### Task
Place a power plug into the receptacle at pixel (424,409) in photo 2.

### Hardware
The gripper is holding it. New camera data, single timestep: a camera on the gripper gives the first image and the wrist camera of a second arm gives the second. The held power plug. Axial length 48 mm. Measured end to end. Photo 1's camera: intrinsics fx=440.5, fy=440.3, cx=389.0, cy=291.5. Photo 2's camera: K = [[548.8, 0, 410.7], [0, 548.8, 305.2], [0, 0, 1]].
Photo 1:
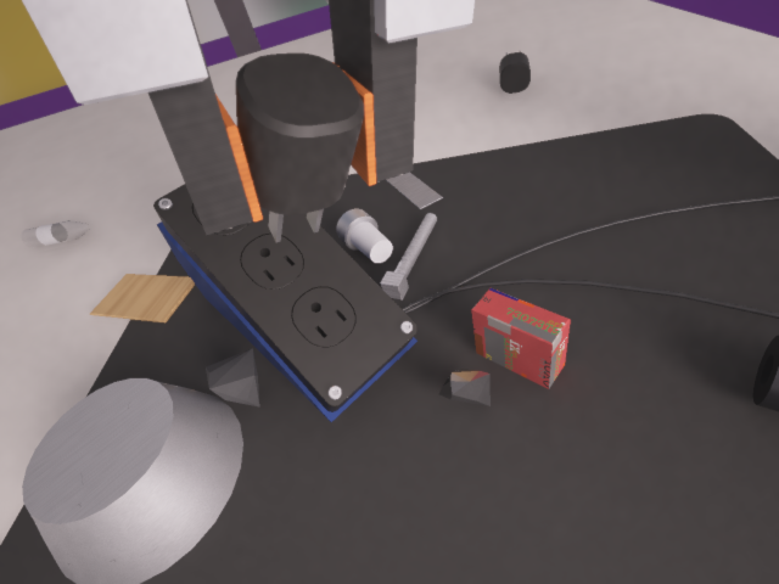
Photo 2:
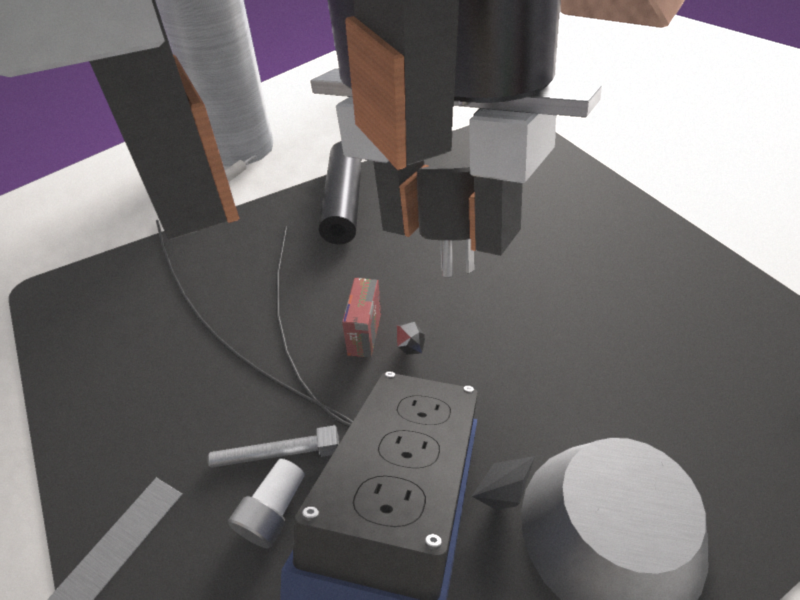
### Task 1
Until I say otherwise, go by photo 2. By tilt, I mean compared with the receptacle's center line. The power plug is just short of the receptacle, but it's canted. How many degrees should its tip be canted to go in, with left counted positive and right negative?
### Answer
+9°
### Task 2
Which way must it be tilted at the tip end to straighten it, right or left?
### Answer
left
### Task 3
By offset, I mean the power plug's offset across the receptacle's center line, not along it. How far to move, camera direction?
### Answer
14 mm away from the camera.
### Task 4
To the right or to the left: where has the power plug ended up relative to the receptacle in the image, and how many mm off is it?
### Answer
To the right, 6 mm
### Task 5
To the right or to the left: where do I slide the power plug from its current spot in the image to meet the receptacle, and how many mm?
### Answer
To the left, 6 mm
